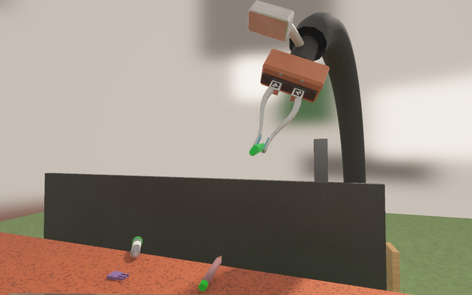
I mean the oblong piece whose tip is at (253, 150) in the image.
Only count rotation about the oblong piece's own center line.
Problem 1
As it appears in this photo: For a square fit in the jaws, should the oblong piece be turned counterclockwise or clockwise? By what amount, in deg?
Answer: 12 degrees counterclockwise
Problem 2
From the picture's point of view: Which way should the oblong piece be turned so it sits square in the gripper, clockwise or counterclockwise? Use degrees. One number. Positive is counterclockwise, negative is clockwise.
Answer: 12
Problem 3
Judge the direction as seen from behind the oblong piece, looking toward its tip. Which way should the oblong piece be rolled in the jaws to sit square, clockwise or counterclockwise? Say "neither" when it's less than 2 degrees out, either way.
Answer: clockwise
